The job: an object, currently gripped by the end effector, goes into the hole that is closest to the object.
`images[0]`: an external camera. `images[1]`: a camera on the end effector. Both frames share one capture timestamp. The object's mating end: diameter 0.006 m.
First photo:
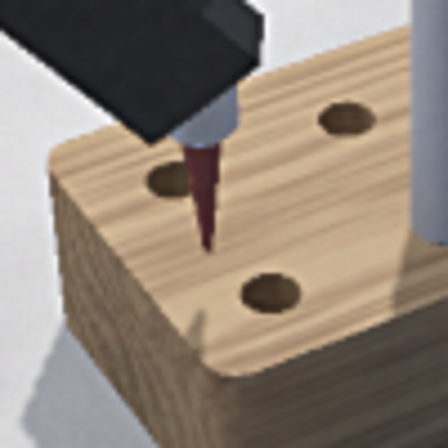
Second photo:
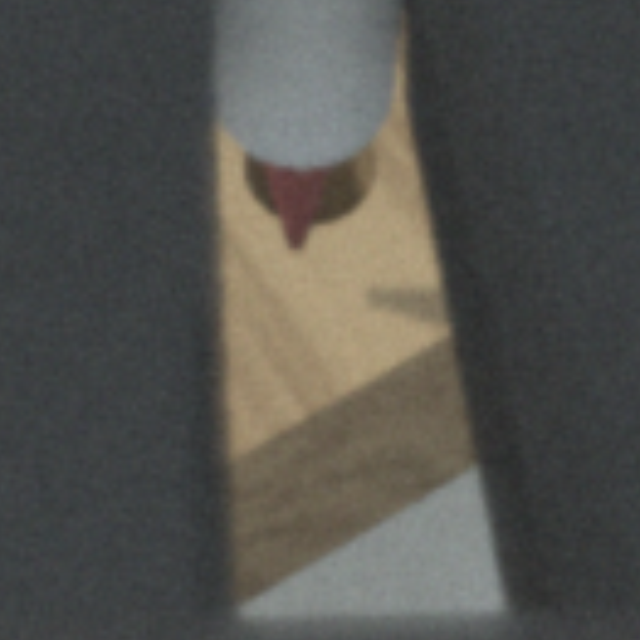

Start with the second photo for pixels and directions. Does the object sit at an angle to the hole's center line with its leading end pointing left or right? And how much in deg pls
0°
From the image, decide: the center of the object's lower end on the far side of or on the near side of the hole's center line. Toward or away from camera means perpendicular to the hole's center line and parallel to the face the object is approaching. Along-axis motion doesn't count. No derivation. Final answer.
near side
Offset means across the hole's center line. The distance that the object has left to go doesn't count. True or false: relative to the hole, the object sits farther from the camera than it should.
False
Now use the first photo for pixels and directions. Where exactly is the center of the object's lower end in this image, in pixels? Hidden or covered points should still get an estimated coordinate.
(208, 250)
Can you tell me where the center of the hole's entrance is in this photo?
(270, 293)
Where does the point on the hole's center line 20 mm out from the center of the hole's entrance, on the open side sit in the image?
(265, 183)
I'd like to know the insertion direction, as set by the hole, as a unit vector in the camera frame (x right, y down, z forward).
[-0.10, 0.72, 0.68]
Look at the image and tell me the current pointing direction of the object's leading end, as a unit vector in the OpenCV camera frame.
[-0.10, 0.72, 0.68]
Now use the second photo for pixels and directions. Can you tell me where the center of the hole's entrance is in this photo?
(309, 164)
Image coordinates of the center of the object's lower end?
(295, 242)
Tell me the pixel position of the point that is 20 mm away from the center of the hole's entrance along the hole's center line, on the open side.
(316, 25)
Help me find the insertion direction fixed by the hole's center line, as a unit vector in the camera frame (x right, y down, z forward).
[0.01, 0.44, 0.90]
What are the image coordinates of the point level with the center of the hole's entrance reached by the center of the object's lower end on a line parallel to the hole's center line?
(293, 285)
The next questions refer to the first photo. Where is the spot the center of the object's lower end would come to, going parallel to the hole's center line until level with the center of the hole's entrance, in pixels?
(210, 287)
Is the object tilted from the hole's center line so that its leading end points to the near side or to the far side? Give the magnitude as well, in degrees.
0°
